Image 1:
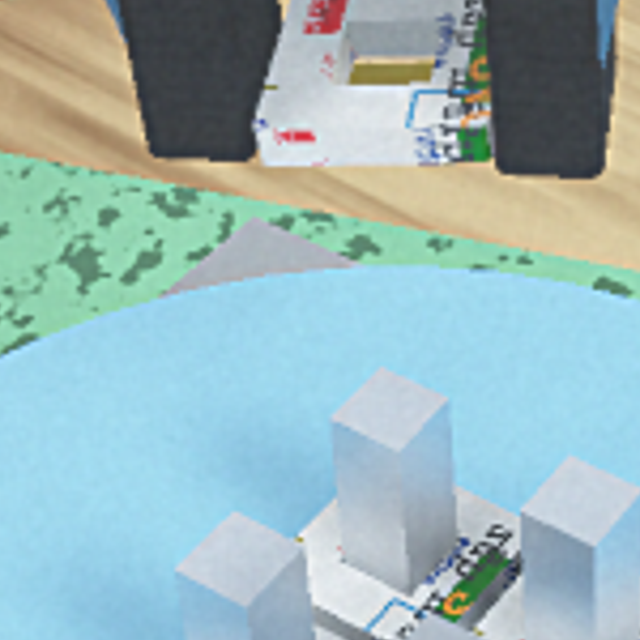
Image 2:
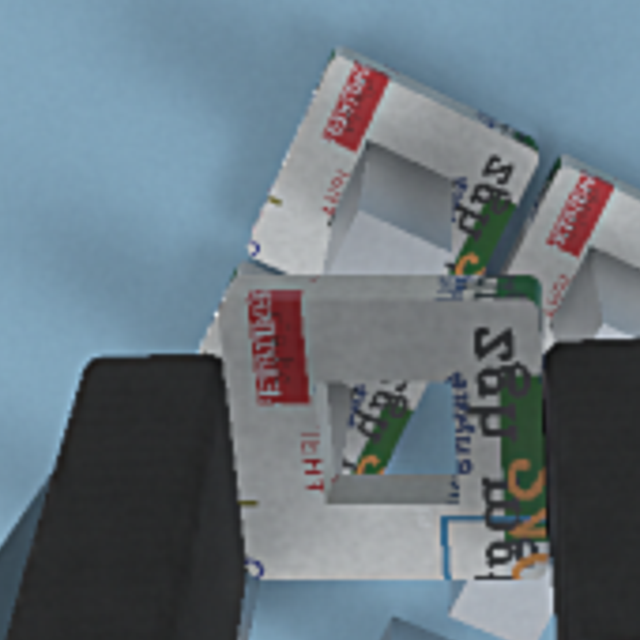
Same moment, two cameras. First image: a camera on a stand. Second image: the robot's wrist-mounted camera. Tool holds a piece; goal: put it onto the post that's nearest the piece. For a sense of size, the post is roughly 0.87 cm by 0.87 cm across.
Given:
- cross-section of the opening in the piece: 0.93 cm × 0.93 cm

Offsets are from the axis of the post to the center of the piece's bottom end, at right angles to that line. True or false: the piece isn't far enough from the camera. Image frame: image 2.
True

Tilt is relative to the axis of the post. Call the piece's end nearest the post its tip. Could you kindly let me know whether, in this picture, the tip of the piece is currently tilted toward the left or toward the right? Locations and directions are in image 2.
The tip is tilted toward the right.

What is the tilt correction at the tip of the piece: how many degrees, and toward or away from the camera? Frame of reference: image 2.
3.8° away from the camera

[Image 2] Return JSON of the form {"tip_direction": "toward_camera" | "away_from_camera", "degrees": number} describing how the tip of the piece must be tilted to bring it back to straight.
{"tip_direction": "away_from_camera", "degrees": 3.8}

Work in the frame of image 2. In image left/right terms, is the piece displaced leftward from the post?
No

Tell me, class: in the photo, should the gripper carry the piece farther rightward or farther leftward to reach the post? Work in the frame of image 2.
It should carry it farther leftward.

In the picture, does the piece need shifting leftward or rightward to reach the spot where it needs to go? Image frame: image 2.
It needs shifting leftward.

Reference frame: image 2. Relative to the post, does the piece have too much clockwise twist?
No.
